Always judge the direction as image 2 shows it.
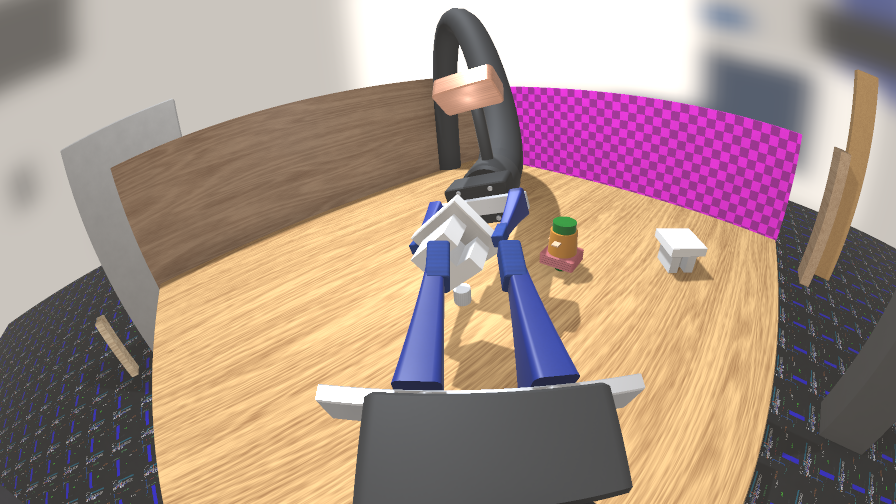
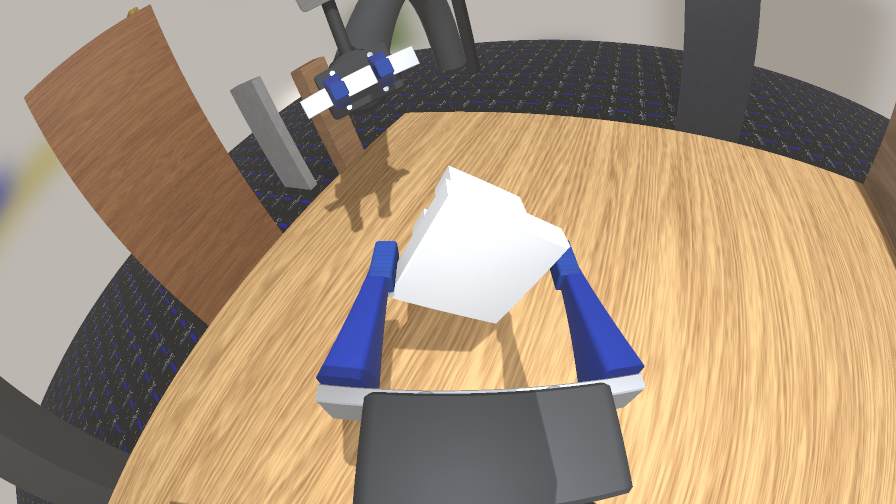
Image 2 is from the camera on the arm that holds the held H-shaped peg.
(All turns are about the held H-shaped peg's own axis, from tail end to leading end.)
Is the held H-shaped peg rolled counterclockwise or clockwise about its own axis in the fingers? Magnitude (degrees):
clockwise, 28°
